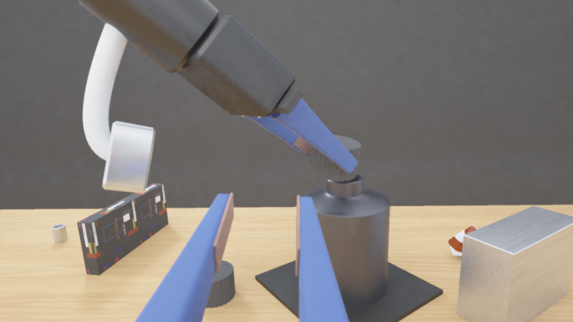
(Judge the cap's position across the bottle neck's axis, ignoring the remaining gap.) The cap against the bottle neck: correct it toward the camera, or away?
away

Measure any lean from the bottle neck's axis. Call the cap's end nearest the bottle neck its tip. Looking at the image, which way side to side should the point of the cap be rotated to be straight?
Right

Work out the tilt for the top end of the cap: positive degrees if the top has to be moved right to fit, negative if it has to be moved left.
-9°

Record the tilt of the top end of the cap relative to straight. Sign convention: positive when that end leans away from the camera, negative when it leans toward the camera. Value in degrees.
-6°

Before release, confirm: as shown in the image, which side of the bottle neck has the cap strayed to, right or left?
Left

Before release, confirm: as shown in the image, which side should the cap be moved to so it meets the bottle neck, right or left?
Right
